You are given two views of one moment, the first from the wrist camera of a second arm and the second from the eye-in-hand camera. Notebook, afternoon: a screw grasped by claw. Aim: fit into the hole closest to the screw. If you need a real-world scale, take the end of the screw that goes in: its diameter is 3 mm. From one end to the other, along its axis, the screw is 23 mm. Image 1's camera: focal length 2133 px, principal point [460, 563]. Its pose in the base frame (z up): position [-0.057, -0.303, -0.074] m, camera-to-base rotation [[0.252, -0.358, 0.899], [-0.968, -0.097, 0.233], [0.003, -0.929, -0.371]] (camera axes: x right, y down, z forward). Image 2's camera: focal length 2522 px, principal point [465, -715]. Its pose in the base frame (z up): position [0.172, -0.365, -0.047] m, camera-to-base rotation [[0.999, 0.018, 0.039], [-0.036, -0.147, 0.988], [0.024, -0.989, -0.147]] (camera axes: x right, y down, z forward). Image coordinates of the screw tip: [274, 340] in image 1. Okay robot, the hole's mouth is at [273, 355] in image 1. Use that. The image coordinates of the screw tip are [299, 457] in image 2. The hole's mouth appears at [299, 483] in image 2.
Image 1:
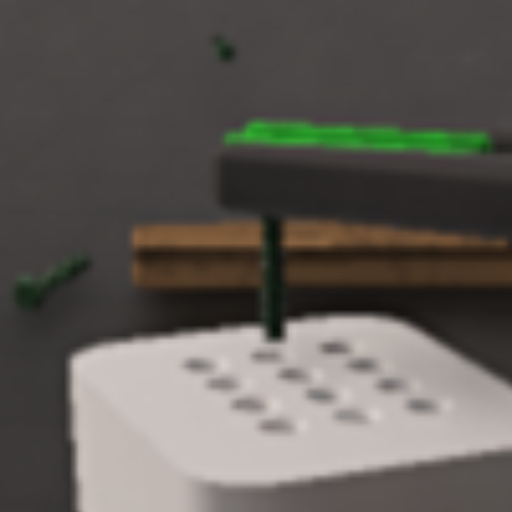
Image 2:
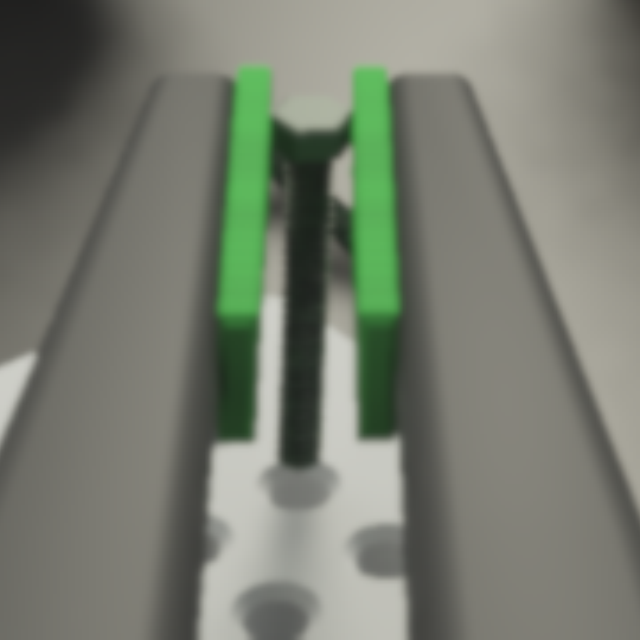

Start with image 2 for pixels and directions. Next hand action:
It's lined up and straight, so guide it straight in.
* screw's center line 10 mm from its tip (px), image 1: [273, 255]
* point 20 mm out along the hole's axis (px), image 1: [268, 184]
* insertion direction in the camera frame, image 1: [0.00, 0.93, 0.37]
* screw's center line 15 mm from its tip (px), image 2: [307, 231]
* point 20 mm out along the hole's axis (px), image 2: [303, 181]
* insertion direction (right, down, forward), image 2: [-0.02, 0.99, 0.15]
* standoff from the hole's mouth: 1.9 mm
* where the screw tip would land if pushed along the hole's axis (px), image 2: [298, 486]
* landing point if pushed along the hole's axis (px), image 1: [275, 355]
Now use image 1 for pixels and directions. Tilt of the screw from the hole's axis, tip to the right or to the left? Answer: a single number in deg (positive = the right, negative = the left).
-0.7
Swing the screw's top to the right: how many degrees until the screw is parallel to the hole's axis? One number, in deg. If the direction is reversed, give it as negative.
-0.7
